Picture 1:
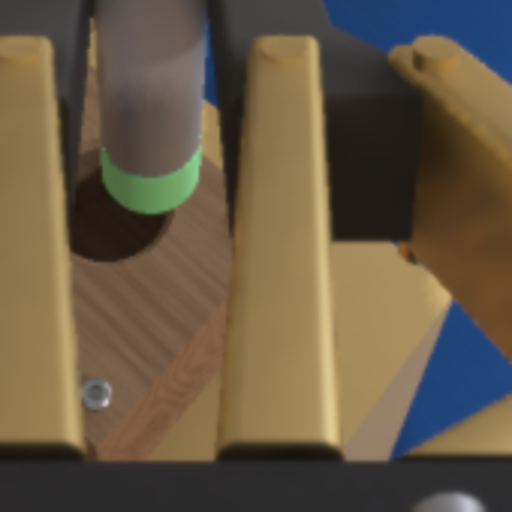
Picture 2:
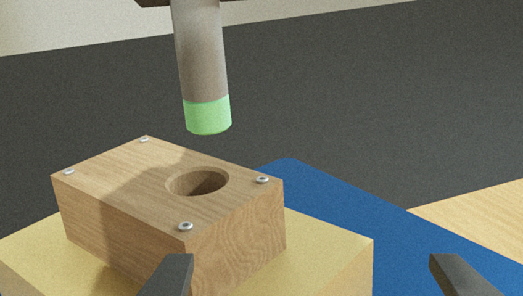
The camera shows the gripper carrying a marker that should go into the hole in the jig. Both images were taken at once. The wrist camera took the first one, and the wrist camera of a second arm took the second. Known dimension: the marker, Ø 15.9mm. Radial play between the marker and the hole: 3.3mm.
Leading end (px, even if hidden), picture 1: (150, 170)
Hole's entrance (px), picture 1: (106, 199)
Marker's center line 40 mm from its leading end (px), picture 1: (150, 25)
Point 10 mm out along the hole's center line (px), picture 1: (105, 171)
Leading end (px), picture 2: (209, 127)
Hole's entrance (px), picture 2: (197, 180)
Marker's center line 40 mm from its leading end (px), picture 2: (195, 13)
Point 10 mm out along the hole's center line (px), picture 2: (194, 157)
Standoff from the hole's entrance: 25.0 mm
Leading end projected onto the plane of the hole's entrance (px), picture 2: (216, 188)
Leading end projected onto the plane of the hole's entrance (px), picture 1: (150, 242)
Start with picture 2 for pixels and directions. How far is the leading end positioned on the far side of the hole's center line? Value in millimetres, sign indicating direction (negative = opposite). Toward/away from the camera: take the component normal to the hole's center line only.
-9.2
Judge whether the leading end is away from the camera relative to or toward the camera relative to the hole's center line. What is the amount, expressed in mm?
Toward, 9.2 mm
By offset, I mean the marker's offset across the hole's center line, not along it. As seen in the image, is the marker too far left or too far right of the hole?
Too far right
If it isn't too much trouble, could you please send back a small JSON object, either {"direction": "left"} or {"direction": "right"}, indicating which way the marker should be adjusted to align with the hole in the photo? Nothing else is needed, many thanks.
{"direction": "left"}
